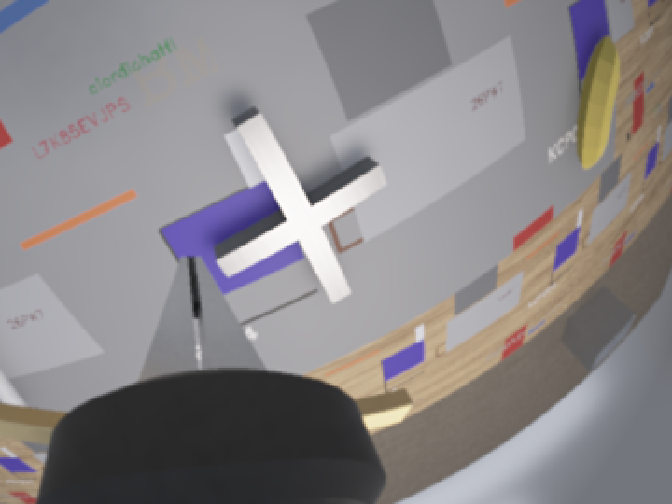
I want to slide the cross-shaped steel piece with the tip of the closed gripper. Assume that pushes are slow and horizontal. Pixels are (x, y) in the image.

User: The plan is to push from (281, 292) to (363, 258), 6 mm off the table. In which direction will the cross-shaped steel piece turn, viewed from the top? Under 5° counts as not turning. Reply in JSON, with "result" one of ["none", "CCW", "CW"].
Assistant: {"result": "CCW"}
